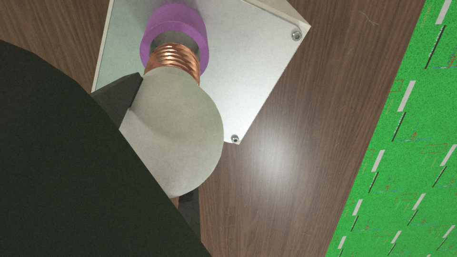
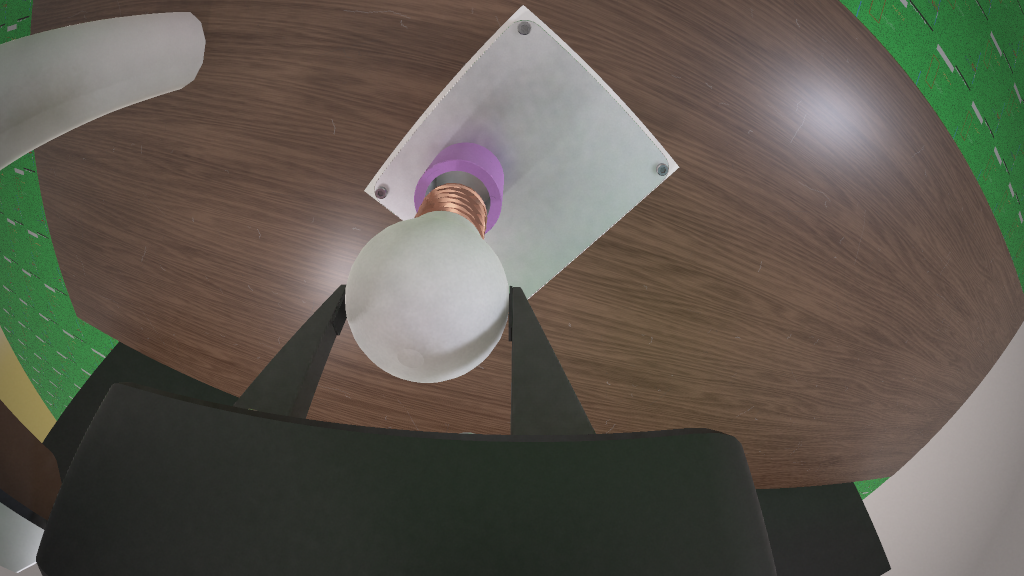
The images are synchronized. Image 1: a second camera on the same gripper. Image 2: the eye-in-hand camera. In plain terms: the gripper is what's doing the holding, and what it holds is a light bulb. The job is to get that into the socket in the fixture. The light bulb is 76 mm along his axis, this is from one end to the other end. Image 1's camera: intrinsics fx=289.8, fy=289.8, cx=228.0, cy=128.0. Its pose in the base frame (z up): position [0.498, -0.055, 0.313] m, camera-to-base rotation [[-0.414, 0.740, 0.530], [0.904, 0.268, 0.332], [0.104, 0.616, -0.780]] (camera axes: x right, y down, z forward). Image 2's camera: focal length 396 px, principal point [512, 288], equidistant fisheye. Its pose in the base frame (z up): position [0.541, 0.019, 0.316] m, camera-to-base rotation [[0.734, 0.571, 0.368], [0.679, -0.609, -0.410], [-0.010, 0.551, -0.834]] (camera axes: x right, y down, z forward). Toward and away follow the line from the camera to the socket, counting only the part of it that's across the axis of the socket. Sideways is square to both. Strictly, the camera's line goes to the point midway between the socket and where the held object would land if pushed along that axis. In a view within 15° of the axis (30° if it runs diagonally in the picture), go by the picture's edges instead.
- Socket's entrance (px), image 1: [175, 55]
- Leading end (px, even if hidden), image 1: [174, 66]
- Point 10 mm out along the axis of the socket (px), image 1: [174, 64]
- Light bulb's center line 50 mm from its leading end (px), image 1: [163, 128]
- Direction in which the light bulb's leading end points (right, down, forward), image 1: [-0.07, -0.63, 0.78]
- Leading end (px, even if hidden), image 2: [454, 213]
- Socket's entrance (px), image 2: [457, 202]
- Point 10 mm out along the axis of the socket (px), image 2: [453, 211]
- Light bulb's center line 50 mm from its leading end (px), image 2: [429, 291]
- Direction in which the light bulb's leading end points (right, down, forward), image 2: [0.01, -0.58, 0.81]
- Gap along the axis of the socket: 11.4 mm
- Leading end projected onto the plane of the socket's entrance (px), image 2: [458, 202]
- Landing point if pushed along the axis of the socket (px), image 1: [175, 56]
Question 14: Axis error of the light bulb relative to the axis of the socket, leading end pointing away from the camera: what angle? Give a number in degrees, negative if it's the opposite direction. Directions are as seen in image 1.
-1
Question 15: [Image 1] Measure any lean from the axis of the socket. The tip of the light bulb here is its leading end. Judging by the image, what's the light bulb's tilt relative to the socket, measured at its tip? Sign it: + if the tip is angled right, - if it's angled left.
2°
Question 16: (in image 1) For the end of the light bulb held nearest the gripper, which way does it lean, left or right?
left
